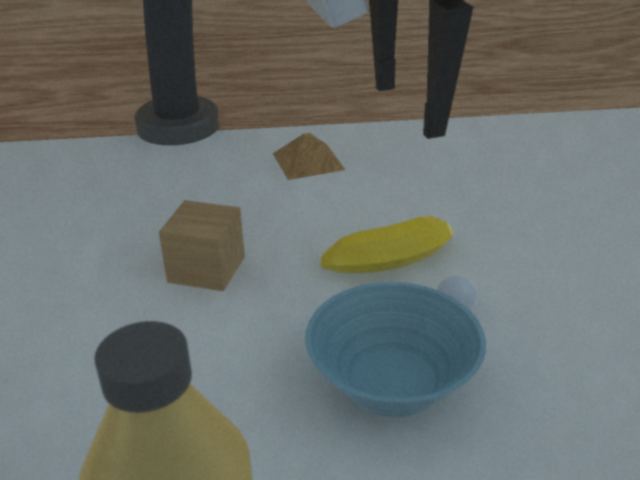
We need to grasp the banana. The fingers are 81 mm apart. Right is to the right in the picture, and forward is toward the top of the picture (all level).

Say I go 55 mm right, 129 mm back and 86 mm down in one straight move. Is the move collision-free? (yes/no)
yes
